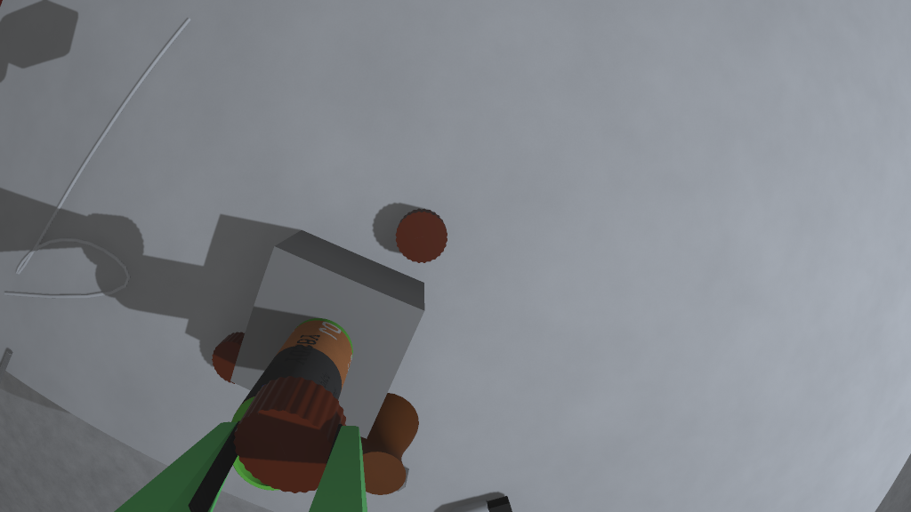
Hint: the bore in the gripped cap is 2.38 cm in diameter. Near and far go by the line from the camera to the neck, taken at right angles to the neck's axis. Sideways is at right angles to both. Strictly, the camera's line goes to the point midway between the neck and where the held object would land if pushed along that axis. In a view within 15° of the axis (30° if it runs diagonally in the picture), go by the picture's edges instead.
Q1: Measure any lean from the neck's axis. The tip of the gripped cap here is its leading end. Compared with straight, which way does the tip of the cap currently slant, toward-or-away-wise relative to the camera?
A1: Toward the camera
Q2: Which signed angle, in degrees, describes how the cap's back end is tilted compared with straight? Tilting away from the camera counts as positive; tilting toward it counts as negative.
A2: +5°
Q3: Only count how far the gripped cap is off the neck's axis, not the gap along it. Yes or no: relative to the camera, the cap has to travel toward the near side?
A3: No
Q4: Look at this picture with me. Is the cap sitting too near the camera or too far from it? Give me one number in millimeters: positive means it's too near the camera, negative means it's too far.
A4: +24.3 mm
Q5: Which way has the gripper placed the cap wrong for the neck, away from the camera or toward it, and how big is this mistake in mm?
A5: Toward the camera, 24.3 mm.
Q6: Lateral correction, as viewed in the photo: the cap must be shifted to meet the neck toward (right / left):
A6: Left
